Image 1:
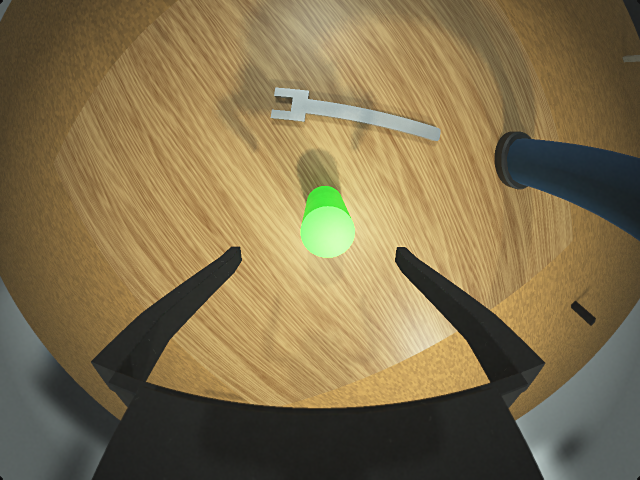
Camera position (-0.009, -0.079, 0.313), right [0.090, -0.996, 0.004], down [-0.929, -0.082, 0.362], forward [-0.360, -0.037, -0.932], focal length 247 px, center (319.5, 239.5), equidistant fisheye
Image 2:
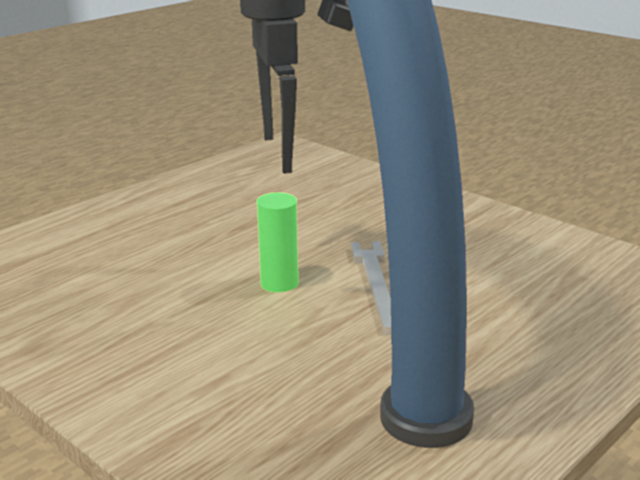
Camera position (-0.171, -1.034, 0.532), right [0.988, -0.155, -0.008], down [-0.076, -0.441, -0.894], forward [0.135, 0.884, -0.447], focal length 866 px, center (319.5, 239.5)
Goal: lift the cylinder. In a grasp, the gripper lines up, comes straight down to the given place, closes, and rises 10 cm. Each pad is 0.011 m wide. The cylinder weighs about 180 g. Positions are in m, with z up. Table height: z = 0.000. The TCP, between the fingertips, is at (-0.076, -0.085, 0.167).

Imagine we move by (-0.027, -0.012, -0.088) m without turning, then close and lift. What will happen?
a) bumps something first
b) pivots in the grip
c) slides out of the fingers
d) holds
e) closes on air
c

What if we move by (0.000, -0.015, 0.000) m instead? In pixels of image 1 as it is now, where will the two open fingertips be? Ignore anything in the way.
(262, 255) and (415, 255)

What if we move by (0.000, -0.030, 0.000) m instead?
(284, 257) and (433, 257)

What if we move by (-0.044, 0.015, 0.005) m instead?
(223, 307) and (363, 310)

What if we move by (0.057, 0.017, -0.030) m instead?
(231, 163) and (375, 162)

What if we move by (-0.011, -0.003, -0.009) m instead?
(249, 263) and (393, 263)

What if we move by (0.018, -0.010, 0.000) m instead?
(254, 229) and (414, 230)

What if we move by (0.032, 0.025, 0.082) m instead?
(120, 259) and (415, 265)
